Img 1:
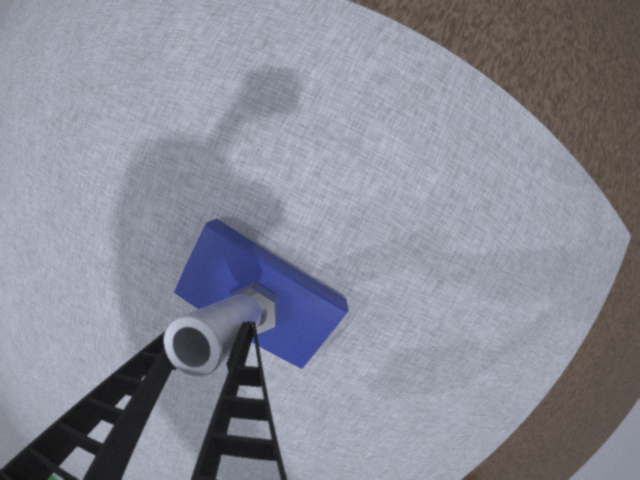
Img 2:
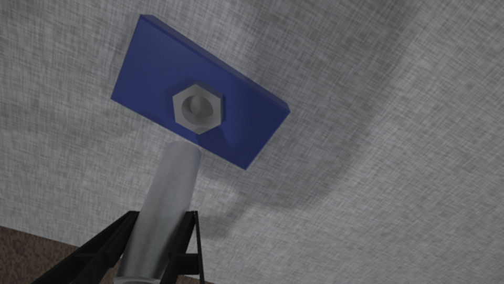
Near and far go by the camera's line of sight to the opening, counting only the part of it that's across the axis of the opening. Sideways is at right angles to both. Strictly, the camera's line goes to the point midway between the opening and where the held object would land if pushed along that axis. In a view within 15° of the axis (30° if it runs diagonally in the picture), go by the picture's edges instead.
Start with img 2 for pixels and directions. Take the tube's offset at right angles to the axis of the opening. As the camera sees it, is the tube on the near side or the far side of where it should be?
the far side
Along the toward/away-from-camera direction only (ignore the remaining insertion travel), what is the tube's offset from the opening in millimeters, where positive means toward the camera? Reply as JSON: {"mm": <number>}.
{"mm": -14.7}
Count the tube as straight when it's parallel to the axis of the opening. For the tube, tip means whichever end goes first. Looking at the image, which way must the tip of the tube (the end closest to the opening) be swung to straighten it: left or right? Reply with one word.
right
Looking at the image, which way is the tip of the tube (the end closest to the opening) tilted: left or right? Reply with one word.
left
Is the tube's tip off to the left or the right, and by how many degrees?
The left, 8°
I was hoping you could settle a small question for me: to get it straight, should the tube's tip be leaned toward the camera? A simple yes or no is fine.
No
